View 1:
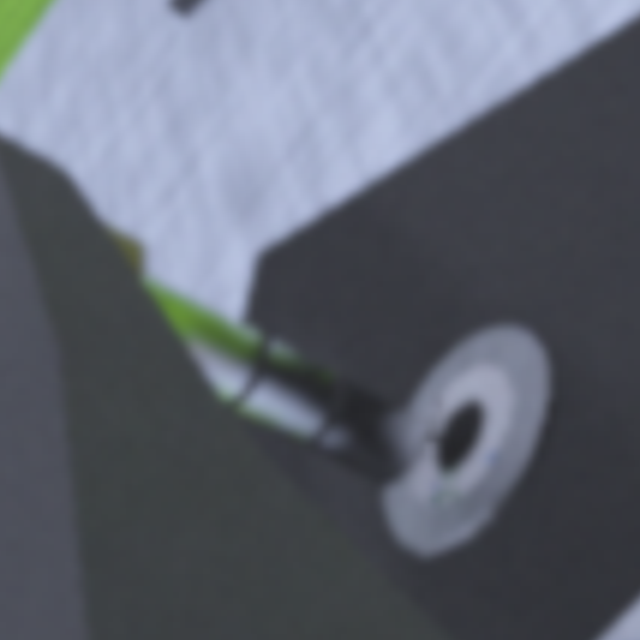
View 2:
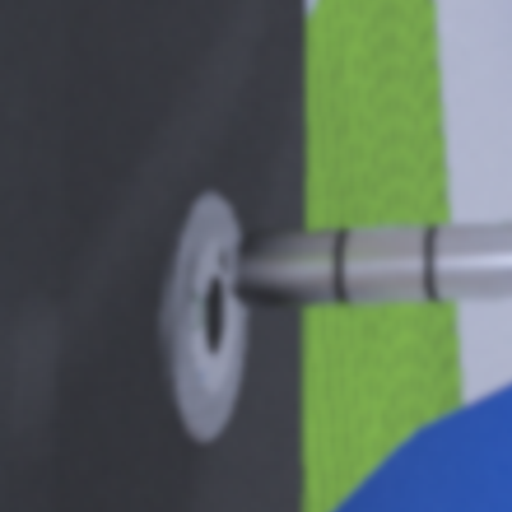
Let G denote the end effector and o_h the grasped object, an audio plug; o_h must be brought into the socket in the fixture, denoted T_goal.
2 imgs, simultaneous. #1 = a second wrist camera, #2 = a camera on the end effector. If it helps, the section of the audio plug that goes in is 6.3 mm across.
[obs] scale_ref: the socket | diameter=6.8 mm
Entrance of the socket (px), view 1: (460, 435)
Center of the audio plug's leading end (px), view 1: (408, 457)
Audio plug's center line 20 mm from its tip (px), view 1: (213, 352)
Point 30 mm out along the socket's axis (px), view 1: (162, 274)
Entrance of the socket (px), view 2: (214, 315)
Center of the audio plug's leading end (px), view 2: (234, 270)
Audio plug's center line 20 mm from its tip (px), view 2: (470, 261)
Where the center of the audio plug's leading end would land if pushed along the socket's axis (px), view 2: (208, 271)
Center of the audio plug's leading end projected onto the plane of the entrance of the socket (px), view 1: (429, 468)
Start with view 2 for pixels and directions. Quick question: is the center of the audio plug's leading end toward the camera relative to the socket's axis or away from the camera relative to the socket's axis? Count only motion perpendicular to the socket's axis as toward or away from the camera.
Toward
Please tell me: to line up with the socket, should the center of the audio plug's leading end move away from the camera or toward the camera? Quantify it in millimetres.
Away, 2 mm
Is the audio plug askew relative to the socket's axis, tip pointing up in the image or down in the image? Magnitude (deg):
0 deg
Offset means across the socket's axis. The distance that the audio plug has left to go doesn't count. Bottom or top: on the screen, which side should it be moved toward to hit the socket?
bottom
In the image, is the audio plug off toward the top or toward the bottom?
Top
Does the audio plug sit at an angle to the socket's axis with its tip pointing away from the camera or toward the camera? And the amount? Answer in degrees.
0 deg
